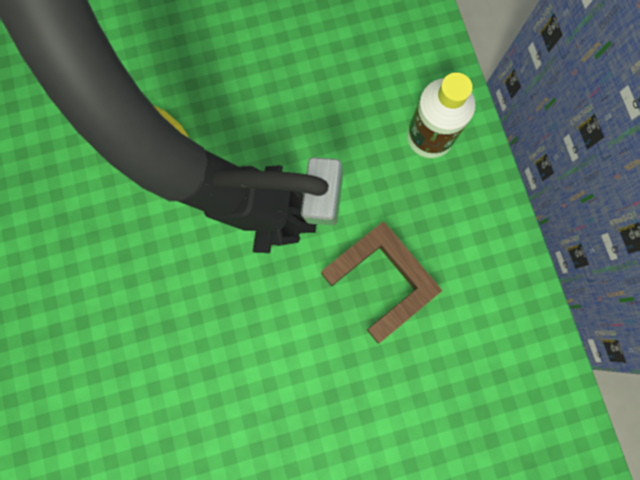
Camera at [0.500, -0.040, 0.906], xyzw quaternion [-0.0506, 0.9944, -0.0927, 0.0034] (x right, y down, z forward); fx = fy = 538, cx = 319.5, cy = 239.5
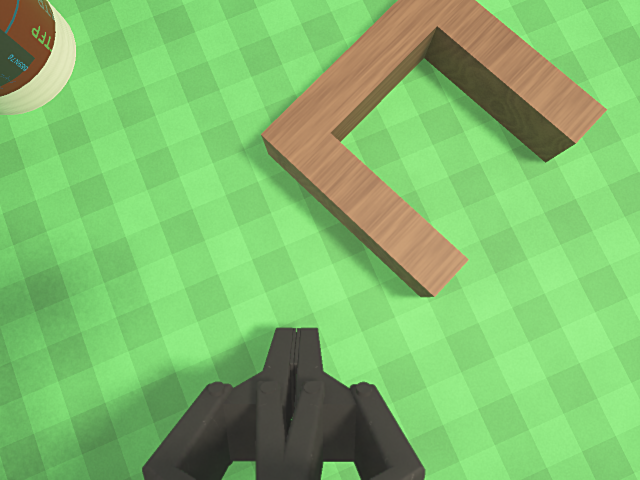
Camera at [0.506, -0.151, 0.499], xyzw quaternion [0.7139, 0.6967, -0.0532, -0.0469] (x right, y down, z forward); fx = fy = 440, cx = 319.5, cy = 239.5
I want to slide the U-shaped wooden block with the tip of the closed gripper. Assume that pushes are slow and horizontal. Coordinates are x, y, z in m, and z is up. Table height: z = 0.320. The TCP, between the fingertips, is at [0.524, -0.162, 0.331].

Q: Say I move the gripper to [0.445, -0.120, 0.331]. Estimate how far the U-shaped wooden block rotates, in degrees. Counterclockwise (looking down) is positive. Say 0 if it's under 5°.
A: 0

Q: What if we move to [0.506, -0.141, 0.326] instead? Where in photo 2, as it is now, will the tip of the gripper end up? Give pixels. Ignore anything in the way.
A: [351, 304]
